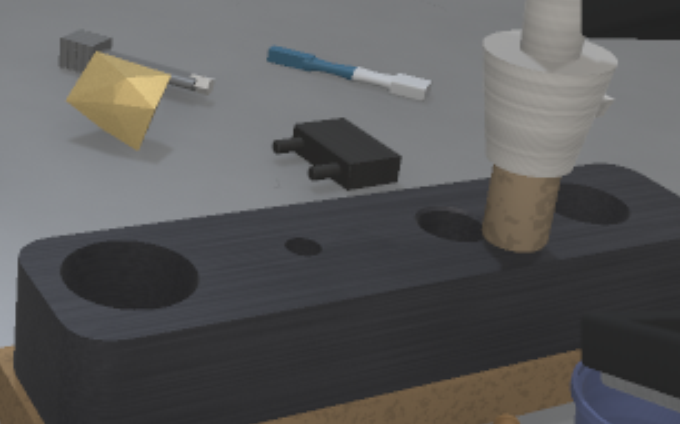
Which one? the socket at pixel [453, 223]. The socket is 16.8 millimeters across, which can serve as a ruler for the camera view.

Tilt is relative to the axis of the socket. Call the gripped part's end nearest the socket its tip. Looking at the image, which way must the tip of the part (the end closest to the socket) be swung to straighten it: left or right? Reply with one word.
left
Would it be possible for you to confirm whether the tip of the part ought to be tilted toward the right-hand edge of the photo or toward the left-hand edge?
It ought to be tilted toward the left-hand edge.
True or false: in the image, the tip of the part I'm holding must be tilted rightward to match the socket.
False
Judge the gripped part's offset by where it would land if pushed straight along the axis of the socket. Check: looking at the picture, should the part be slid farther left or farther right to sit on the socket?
Farther left
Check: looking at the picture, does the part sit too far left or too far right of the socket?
Too far right
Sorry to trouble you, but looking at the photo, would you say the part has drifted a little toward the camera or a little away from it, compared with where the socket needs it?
toward
